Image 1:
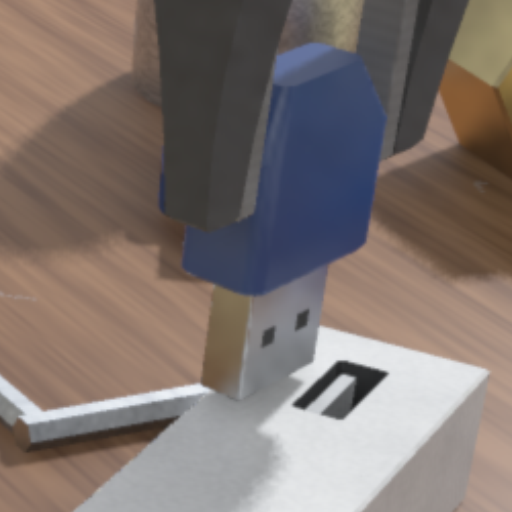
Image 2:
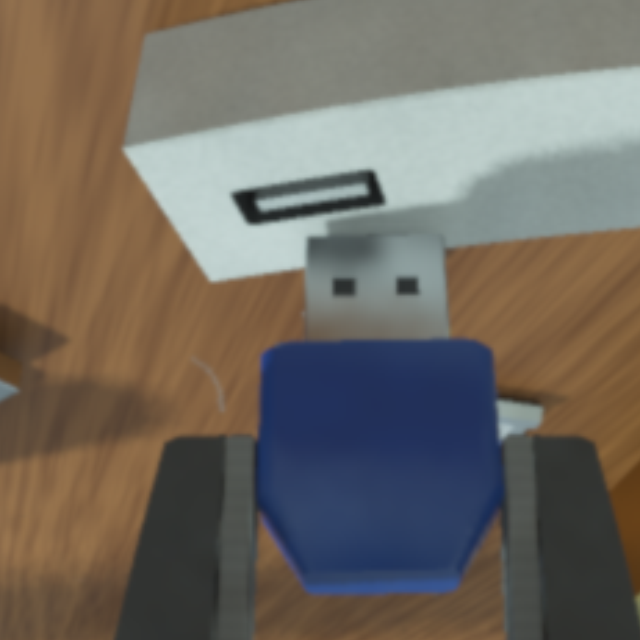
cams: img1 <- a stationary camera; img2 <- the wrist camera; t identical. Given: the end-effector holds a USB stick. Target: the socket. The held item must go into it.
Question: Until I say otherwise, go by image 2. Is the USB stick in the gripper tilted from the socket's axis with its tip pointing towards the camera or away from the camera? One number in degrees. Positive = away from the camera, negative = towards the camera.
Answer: 0
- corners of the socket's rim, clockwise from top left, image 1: (289, 406), (339, 358), (391, 372), (342, 421)
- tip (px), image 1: (257, 375)
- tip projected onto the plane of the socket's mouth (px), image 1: (255, 385)
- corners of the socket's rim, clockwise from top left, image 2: (228, 192), (374, 167), (388, 205), (247, 227)
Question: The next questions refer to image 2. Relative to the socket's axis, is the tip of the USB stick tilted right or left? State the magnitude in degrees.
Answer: left, 1 degree
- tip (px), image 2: (374, 247)
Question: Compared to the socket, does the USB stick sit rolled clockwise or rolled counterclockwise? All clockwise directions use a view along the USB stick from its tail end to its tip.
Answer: clockwise
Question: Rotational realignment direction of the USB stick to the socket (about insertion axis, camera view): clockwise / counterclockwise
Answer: counterclockwise
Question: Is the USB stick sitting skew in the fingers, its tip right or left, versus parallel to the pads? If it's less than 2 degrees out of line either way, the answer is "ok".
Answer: ok
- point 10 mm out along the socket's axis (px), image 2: (304, 296)
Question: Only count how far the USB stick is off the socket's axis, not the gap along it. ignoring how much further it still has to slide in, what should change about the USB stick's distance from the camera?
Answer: make it closer
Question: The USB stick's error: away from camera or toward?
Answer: Away from the camera.
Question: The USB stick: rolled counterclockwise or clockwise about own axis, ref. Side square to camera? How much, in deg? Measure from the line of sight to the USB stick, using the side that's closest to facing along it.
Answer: 0 degrees
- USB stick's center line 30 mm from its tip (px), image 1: (300, 72)
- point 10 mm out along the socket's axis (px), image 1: (357, 292)
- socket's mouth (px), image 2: (308, 198)
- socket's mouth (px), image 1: (341, 389)
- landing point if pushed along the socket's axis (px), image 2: (374, 237)
